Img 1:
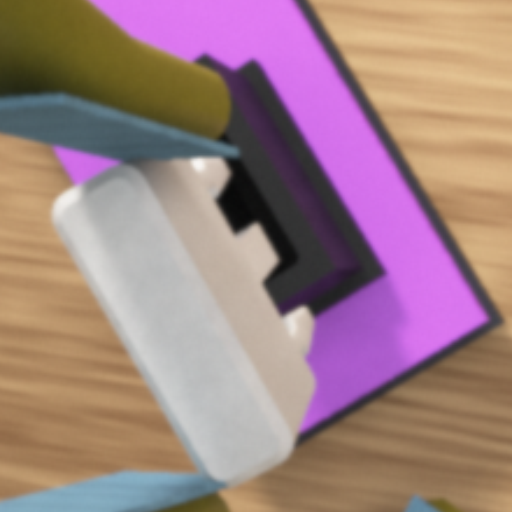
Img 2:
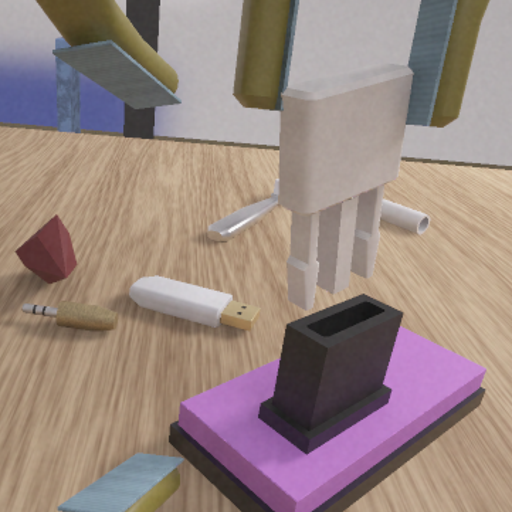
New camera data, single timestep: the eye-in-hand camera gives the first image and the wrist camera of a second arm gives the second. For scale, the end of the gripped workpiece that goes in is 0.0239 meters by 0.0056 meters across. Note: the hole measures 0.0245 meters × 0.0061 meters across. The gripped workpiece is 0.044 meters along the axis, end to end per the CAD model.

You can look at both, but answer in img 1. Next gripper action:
Tilt the gripped workpiece's rear end 5° to the left and 9° toward the top of the picture, pivoting on its tip. Turn it 3° anticlockwise, as seen from its rear end. Move the gripped workpiece 4.7 mm to the left and 8.0 mm toward the top of the picture. Then push it straight in.
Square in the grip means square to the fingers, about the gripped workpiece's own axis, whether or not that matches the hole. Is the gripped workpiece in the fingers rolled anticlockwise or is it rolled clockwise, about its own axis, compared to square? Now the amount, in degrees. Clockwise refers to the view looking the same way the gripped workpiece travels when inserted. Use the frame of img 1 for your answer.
Anticlockwise, 28°
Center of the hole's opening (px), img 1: (228, 187)
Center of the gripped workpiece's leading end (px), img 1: (247, 252)
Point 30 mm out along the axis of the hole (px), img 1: (156, 169)
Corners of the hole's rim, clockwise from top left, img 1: (155, 114), (197, 86), (302, 260), (259, 287)
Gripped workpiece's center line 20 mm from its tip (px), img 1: (219, 282)
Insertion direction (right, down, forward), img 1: [0.20, -0.06, 0.98]
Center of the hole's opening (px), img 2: (347, 318)
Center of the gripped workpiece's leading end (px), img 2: (331, 287)
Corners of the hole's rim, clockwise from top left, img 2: (304, 326), (366, 300), (386, 310), (325, 338)
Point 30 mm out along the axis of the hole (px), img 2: (376, 197)
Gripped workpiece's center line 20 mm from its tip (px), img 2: (338, 203)
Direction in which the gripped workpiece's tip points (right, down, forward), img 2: [0.06, 0.84, 0.54]
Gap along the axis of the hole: 10.5 mm
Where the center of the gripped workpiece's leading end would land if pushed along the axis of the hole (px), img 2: (322, 328)
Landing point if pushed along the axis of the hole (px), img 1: (267, 253)
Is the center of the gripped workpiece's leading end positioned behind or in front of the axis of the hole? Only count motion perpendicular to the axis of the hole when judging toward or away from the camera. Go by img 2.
In front
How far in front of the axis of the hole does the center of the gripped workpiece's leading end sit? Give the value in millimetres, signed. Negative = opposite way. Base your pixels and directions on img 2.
7.9
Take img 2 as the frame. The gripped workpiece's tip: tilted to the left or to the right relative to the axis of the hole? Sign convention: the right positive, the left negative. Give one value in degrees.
6
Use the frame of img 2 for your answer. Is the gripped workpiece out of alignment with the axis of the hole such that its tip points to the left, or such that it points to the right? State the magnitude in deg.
Right, 6°
